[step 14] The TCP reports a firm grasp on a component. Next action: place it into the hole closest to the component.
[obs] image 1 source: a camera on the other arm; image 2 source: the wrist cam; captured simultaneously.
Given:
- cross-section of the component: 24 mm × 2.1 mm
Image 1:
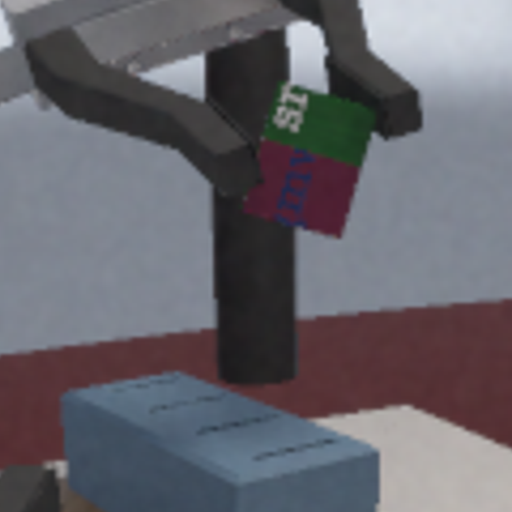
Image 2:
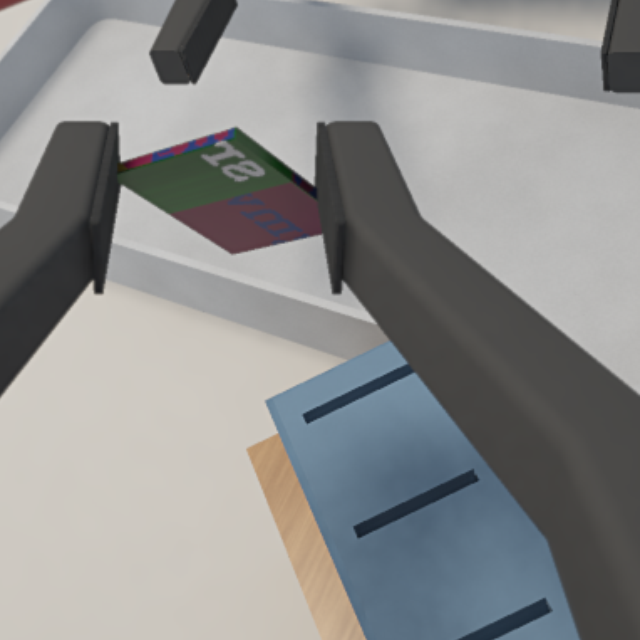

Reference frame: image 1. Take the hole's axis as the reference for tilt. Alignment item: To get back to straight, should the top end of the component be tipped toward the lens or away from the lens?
The top end should be tipped 14° toward the lens.

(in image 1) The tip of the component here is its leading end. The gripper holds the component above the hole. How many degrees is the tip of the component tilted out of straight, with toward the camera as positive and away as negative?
+14°

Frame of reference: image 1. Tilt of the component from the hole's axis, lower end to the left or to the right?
Left

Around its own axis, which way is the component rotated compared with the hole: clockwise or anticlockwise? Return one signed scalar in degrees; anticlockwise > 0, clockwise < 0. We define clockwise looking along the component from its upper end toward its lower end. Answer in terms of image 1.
-30

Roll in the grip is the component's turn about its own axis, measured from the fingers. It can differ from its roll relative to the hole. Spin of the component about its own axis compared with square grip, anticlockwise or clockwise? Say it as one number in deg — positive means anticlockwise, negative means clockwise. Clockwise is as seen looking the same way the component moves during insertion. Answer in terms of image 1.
-6

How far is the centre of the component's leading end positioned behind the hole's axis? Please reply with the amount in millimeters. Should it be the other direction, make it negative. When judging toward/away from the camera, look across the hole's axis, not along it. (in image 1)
1

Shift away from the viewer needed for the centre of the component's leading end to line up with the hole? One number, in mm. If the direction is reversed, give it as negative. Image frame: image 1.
-1
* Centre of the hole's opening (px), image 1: (296, 448)
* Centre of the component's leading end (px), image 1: (290, 225)
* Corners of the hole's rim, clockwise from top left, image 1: (250, 457), (334, 438), (340, 440), (256, 459)
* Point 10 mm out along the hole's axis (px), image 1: (296, 408)
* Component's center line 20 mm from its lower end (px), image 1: (314, 143)
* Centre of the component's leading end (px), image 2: (291, 236)
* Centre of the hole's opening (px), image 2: (359, 392)
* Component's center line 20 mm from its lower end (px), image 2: (218, 186)
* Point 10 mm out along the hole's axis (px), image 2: (348, 366)
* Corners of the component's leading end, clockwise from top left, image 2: (233, 244), (354, 216), (353, 228), (232, 255)
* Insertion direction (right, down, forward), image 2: [0.31, 0.64, 0.70]
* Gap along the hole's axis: 53 mm
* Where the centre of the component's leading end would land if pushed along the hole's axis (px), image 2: (363, 399)
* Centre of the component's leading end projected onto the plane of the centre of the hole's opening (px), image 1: (292, 446)

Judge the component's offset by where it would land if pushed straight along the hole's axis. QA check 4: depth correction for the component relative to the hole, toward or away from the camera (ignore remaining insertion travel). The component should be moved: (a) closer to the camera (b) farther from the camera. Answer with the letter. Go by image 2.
b

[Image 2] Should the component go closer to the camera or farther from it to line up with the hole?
Farther
